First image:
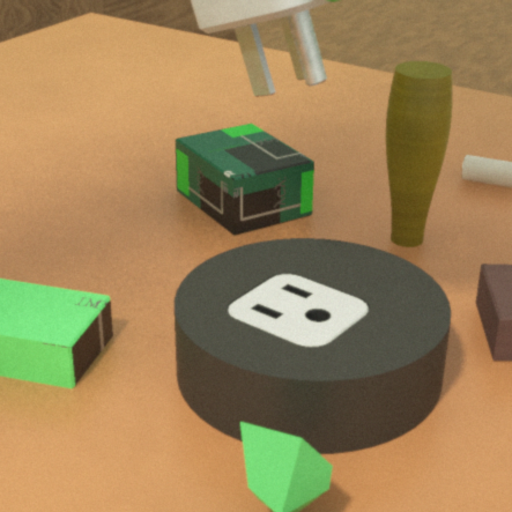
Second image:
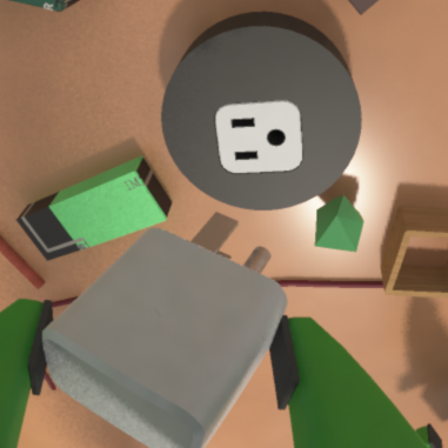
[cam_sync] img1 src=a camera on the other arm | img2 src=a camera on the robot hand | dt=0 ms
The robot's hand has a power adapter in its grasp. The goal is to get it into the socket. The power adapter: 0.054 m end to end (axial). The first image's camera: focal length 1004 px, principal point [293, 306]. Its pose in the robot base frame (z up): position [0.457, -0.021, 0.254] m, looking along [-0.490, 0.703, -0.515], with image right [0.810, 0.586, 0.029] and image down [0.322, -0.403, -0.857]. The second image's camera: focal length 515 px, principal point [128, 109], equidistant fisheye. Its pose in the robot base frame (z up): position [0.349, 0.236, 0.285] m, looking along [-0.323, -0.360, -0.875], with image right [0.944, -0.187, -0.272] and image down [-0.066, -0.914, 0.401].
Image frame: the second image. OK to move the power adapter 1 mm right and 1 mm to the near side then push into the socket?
Not yet. Tilt the power adapter's tail end 20° right and 5° to the near side, pivoting on its tip. Twist it 14° counterclockwise, as seen from its tail end. Then make that move, and push it straight in.

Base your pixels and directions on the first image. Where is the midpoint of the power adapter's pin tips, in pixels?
[300, 85]

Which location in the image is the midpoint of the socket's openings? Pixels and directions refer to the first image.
[298, 307]

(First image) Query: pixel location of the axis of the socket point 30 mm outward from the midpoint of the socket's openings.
[302, 198]

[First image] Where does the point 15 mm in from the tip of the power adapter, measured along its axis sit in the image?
[281, 17]

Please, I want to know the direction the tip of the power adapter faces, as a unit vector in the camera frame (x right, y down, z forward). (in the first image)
[0.27, 0.91, 0.32]

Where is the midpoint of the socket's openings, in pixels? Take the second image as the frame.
[259, 138]

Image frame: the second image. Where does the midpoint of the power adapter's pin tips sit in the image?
[242, 243]

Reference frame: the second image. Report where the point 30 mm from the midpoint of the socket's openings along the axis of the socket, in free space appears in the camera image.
[254, 184]

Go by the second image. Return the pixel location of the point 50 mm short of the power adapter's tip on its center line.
[124, 391]

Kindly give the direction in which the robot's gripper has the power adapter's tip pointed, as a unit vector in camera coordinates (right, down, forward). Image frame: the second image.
[0.59, -0.42, 0.69]

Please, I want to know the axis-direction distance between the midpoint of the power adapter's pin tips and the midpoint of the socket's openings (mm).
57 mm

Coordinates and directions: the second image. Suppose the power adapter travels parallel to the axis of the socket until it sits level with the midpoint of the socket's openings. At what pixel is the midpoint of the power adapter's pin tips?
[255, 140]

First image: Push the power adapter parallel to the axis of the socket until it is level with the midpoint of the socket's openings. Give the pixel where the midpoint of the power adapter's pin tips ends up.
[293, 306]

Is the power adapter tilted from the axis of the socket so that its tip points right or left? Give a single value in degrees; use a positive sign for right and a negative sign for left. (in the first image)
18

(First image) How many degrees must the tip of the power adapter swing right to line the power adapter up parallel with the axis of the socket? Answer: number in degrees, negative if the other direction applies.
-18
